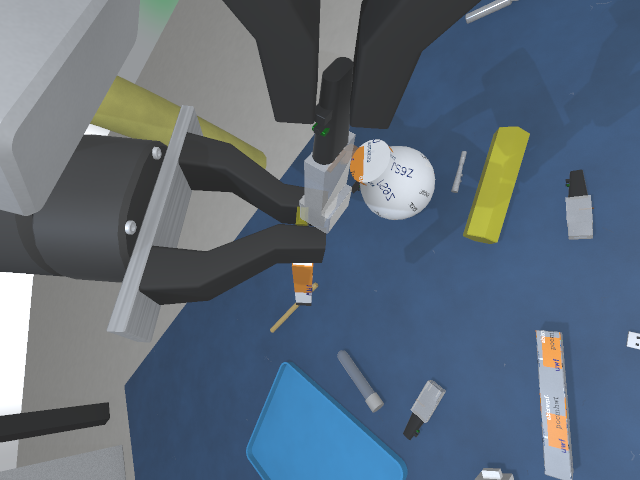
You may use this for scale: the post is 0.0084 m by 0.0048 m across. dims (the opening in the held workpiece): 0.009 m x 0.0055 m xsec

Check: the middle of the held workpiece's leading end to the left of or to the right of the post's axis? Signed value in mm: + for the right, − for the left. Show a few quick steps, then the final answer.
Leading end at [324, 211], post at [302, 213]
Gap along the axis ≈ 2.2 mm
Pushed straight on, it lands at [324, 213]
Its miss has a component of 22.1 px to the right
Scale that way ≈ 2.41 px/mm
Offset = 22.1 / 2.41 = 9.2 mm
Answer: +9.2
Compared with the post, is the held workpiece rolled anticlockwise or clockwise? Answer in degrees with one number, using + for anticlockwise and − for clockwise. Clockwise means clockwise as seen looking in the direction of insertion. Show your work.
Across its leading end, its midline runs from [310, 203] to [338, 219]
Matched to the post, that would run from [308, 210] to [340, 212]
So it's rolled about 30° clockwise
Answer: -30
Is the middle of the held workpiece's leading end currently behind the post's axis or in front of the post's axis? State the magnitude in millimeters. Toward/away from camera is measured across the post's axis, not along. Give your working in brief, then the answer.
Leading end at [324, 211], post at [302, 213]
Gap along the axis ≈ 2.2 mm
Pushed straight on, it lands at [324, 213]
Its miss has a component of 0.7 px away from the viewer
Scale that way ≈ 2.08 px/mm
Offset = 0.7 / 2.08 = 0.3 mm
Answer: 0.3 mm behind
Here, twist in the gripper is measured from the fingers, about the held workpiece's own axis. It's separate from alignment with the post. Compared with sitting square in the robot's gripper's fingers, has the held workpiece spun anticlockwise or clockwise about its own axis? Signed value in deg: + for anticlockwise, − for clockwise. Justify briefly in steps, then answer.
Across its leading end, its midline runs from [310, 203] to [338, 219]
Square in the fingers, that would run from [308, 210] to [340, 212]
So it's rolled about 30° clockwise
Answer: -30
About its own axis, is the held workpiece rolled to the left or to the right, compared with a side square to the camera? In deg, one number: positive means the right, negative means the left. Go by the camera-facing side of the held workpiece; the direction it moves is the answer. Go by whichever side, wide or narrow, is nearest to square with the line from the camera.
-28
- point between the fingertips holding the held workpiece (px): [333, 101]
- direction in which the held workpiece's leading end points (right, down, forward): [-0.04, 0.43, 0.90]
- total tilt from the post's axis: 0°
